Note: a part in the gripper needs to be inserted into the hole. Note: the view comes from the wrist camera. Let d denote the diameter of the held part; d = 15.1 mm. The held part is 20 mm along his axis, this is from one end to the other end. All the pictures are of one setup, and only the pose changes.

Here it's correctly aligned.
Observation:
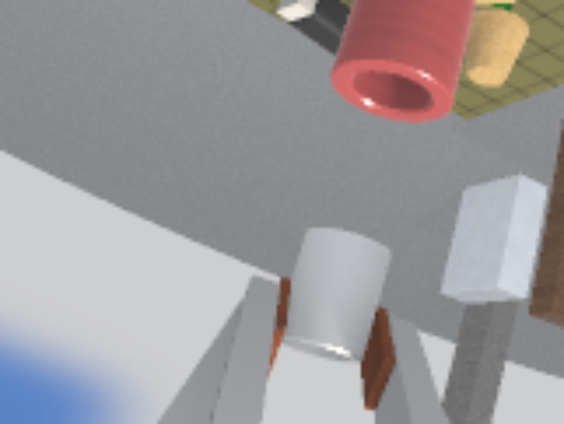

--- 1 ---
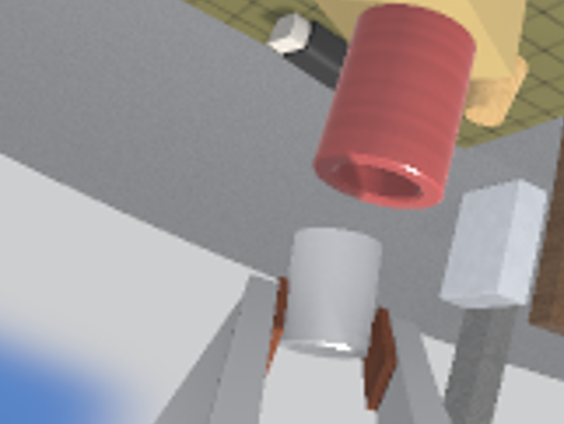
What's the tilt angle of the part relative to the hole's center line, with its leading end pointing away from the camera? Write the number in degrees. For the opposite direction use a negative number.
1
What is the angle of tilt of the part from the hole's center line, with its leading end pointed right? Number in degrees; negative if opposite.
-7
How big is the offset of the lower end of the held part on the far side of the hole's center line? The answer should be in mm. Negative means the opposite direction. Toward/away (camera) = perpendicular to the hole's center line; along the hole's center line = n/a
2.7
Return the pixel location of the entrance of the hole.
(376, 184)
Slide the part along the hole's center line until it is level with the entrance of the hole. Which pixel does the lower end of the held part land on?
(355, 183)
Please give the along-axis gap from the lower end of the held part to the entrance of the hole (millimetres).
11.1 mm

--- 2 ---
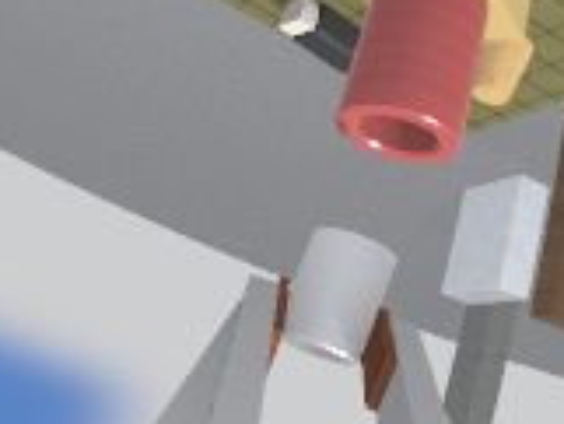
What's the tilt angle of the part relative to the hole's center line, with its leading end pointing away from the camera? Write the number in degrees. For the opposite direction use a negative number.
1
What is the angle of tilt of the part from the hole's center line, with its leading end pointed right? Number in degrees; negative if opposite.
5
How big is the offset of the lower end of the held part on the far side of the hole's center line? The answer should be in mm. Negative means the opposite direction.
-0.2
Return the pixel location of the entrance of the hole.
(396, 137)
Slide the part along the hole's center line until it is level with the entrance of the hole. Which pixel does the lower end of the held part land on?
(386, 134)
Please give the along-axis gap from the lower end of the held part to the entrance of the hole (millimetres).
21.9 mm

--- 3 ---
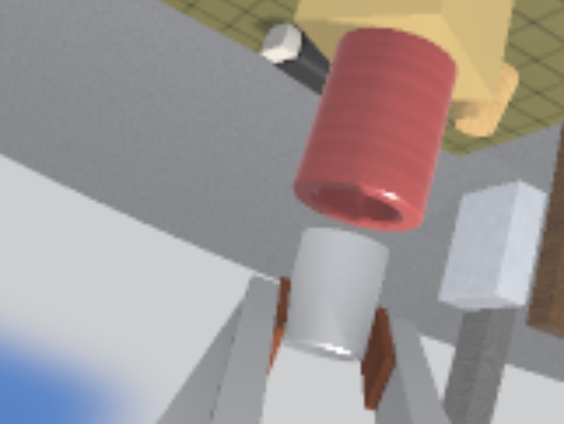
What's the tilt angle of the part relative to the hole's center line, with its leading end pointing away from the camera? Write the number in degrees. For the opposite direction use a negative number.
0
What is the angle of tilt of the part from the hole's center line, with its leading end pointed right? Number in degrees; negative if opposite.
-2
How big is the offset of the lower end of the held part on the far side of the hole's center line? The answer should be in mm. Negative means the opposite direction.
0.0
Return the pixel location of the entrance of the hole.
(356, 207)
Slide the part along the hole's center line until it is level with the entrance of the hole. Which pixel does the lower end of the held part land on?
(356, 207)
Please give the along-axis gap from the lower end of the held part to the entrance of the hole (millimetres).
6.8 mm

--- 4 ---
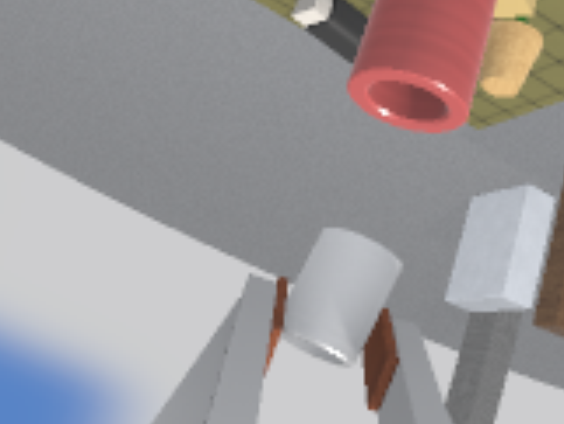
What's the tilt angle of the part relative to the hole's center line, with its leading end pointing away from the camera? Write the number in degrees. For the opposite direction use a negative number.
1
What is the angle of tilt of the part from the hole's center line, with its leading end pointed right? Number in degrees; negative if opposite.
8
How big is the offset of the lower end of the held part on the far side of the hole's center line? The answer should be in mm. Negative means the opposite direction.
0.0
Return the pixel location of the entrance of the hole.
(406, 103)
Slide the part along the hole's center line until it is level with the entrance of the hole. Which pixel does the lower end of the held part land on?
(406, 103)
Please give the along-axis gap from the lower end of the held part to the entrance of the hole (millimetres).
29.1 mm

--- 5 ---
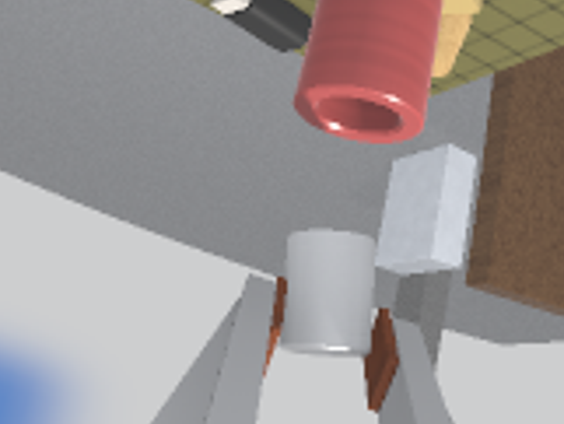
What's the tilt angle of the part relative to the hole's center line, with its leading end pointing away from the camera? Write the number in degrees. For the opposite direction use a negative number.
-1
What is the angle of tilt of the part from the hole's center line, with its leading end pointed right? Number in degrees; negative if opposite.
-8
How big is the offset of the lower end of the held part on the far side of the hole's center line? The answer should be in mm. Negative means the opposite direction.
4.1
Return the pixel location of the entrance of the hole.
(357, 117)
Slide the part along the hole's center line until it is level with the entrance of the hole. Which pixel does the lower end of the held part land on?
(355, 126)
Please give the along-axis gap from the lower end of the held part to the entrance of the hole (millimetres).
21.7 mm

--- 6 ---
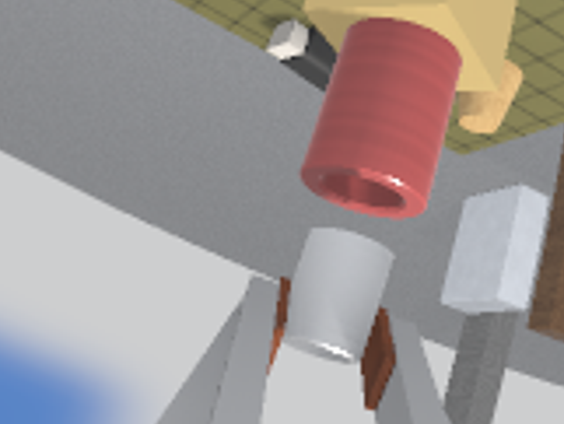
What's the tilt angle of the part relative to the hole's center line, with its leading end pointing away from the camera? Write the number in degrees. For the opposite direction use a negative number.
0
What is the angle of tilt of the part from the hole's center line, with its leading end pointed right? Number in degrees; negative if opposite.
2
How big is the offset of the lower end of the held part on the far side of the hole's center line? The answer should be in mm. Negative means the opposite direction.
-1.7
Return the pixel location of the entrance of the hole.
(361, 193)
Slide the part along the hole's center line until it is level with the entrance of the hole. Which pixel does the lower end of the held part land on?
(367, 192)
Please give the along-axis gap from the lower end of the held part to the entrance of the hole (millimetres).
10.1 mm

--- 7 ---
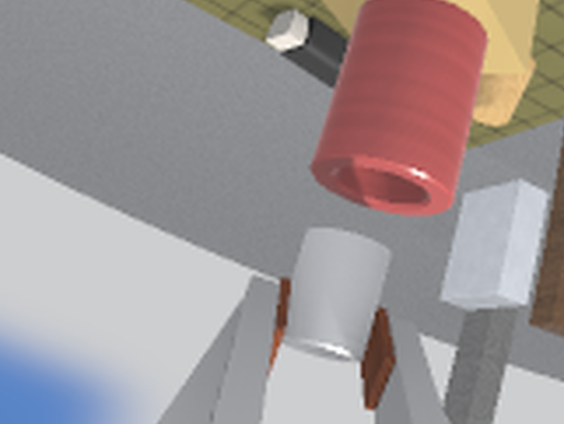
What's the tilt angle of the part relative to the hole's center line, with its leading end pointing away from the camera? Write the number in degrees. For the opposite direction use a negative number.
0
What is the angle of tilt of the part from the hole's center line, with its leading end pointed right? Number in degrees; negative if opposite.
0
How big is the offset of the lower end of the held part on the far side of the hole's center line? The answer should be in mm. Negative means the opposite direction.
13.8
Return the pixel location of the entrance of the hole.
(380, 188)
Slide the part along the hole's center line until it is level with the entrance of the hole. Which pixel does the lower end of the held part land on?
(358, 209)
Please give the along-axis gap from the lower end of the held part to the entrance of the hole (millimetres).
6.5 mm
